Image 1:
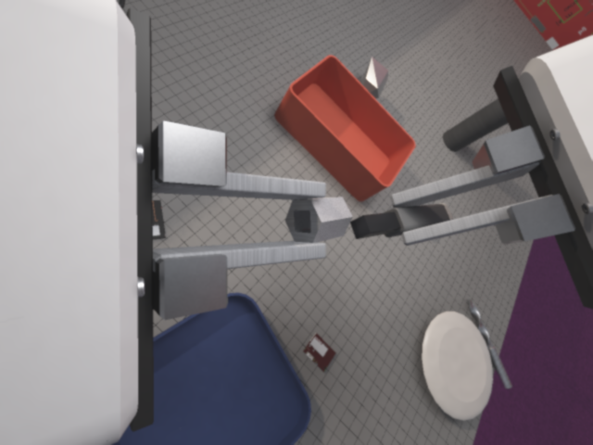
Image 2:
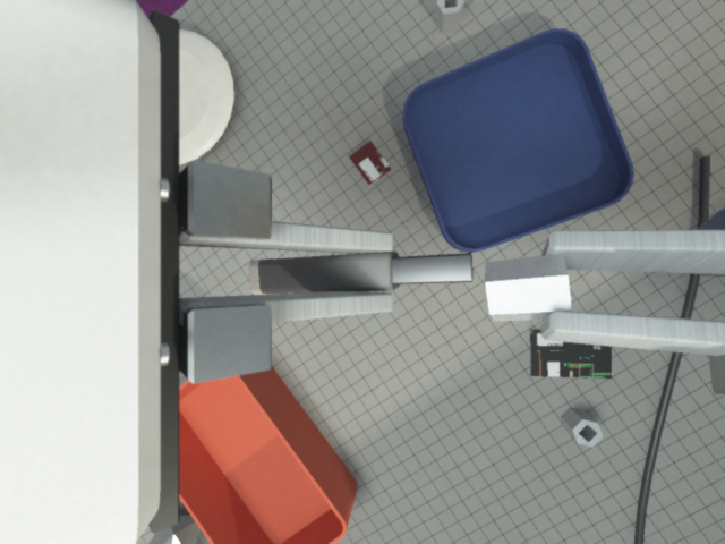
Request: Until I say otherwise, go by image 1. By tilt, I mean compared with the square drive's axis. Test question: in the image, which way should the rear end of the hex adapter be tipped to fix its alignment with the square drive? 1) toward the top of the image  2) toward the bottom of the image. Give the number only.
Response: 1

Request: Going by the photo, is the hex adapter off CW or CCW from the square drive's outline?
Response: It's off 24° CW.

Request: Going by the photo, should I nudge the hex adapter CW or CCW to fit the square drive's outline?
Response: Nudge it 24° CCW.

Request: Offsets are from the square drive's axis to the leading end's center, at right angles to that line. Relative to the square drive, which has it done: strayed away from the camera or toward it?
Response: away

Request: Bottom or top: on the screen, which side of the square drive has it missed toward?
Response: top

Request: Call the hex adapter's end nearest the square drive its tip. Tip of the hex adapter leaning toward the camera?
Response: No

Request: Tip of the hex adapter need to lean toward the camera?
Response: Yes
